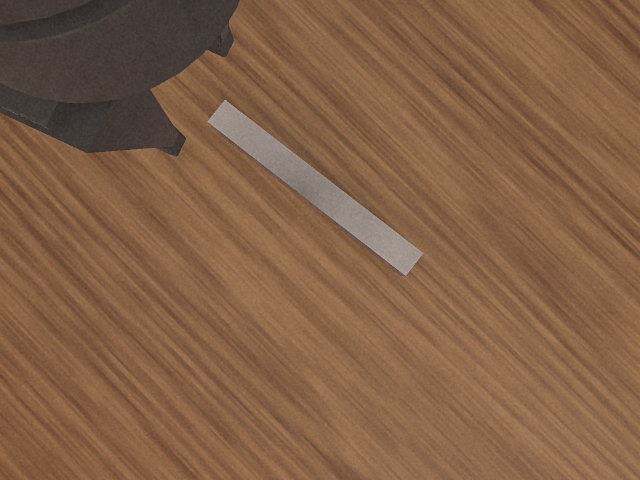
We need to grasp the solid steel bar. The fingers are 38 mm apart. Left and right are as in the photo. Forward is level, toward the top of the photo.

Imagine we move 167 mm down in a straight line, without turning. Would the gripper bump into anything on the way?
Yes.
